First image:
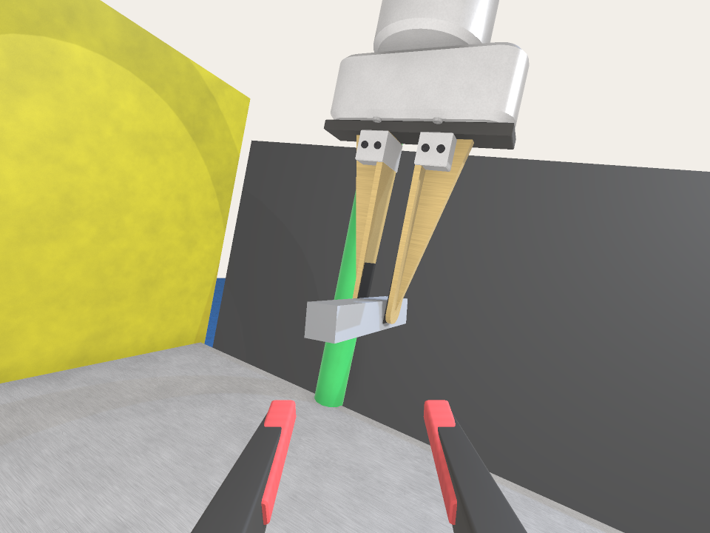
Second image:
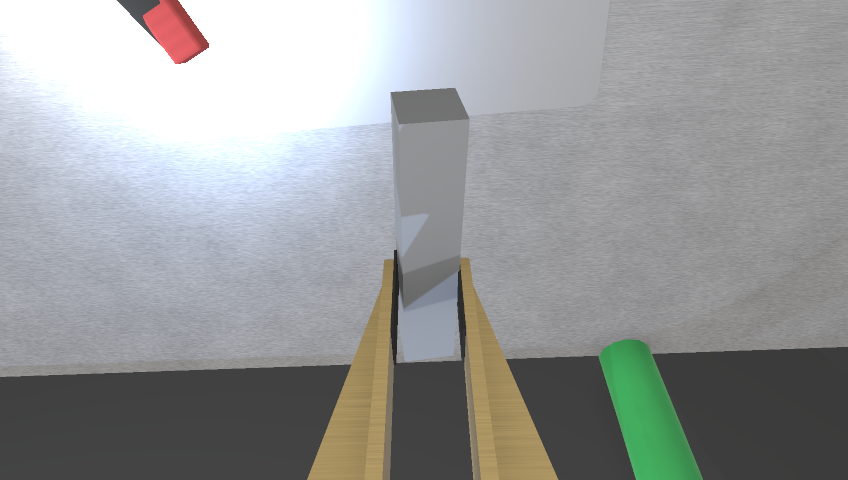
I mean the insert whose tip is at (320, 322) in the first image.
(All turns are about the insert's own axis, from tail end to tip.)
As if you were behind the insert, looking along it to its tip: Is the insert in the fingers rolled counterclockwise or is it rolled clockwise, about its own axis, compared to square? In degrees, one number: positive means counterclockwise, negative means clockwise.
-9
